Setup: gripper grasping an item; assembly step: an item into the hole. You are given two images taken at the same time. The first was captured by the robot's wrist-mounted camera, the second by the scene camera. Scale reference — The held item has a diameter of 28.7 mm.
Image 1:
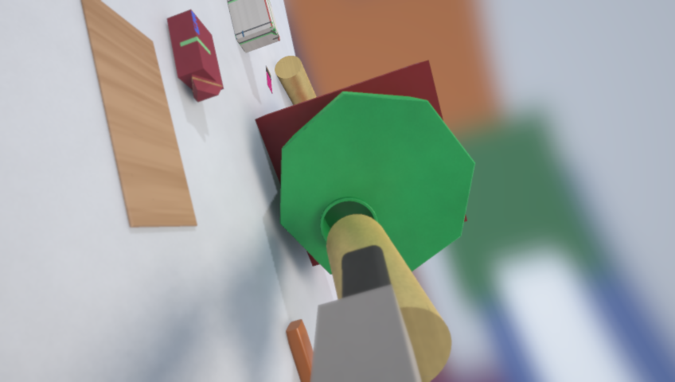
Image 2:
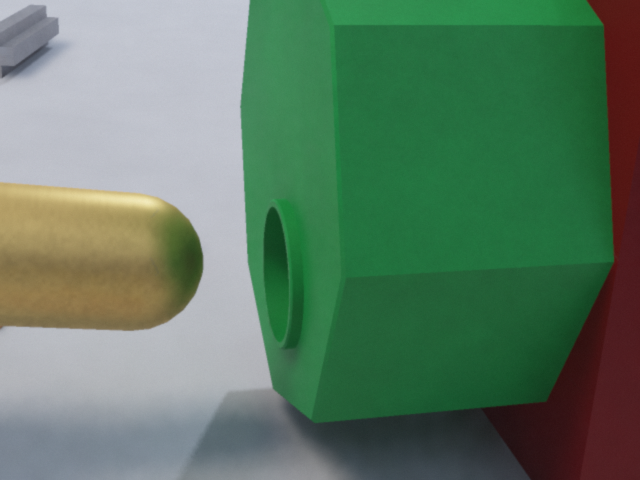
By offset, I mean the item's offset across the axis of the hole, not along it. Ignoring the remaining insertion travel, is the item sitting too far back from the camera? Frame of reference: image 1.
No.
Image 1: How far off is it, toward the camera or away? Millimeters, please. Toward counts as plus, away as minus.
+2.7 mm
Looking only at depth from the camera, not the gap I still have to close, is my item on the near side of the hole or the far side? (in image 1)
It's on the near side.
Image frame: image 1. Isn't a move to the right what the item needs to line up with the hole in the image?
No
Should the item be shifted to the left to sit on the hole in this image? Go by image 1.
Yes
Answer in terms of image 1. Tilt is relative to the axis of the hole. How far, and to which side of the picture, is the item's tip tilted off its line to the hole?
8° to the left
